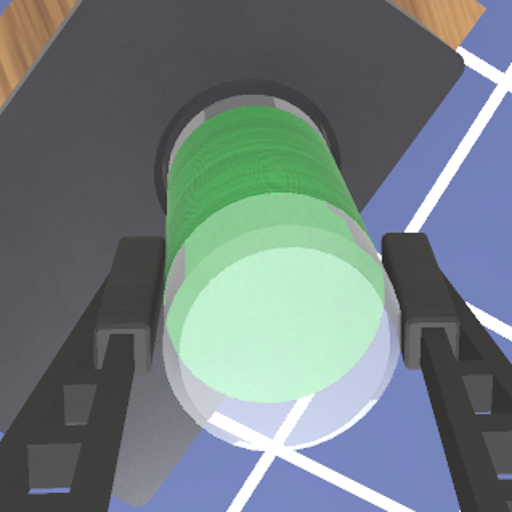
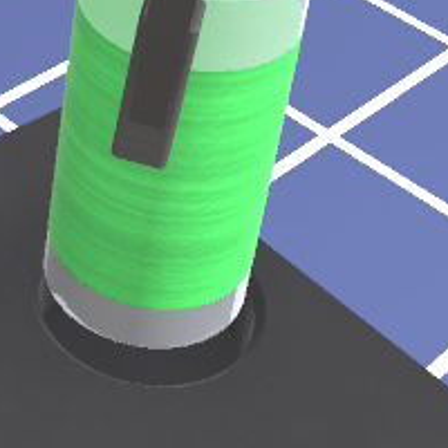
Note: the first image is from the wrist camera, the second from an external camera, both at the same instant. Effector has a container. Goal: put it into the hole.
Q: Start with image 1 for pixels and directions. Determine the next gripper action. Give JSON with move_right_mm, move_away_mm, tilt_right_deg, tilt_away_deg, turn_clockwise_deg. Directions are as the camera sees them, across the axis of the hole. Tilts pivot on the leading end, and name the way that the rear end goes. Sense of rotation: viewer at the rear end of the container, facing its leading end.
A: {"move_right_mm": -0.2, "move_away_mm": 1.0, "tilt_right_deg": 0, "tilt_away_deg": 0, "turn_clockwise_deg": 0}
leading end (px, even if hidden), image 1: (249, 169)
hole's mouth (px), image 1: (248, 170)
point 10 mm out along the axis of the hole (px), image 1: (252, 189)
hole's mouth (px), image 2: (147, 294)
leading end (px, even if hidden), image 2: (143, 280)
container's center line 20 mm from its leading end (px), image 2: (160, 179)
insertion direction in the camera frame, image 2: [-0.08, 0.85, 0.51]
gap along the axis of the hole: 2.6 mm
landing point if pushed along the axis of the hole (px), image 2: (141, 293)
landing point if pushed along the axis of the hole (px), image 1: (248, 165)
